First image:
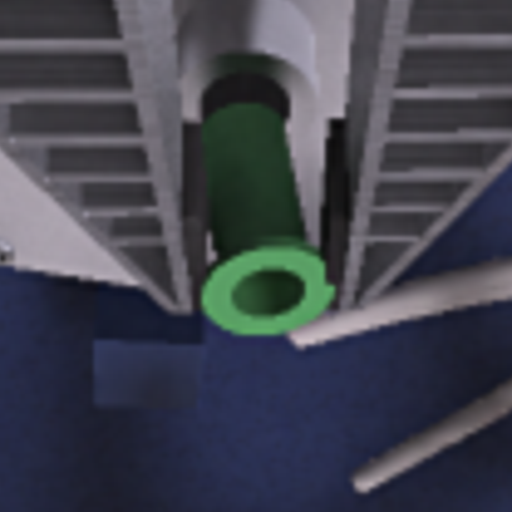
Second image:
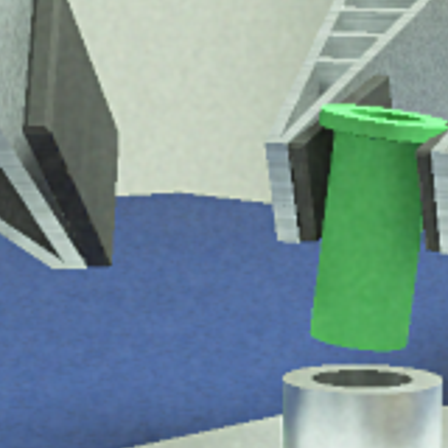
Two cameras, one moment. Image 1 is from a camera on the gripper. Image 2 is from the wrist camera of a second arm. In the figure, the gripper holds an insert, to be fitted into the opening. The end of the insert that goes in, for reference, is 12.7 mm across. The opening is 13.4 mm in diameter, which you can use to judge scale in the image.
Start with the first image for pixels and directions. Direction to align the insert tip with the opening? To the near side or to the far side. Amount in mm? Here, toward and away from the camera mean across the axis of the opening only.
near side, 0.7 mm

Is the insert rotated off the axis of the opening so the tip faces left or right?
left

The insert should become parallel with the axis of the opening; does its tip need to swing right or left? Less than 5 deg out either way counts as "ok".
right
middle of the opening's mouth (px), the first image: [244, 108]
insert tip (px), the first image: [242, 137]
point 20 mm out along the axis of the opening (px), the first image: [244, 209]
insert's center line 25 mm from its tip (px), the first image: [264, 269]
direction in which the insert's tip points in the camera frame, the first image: [-0.12, -0.79, 0.60]
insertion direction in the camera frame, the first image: [0.00, -0.80, 0.61]
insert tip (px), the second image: [358, 338]
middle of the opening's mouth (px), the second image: [362, 378]
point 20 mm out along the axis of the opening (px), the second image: [365, 225]
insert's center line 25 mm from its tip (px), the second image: [383, 148]
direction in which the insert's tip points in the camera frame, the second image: [-0.14, 0.97, 0.21]
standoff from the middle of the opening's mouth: 5.3 mm
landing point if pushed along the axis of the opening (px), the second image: [357, 379]
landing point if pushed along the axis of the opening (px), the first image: [242, 111]
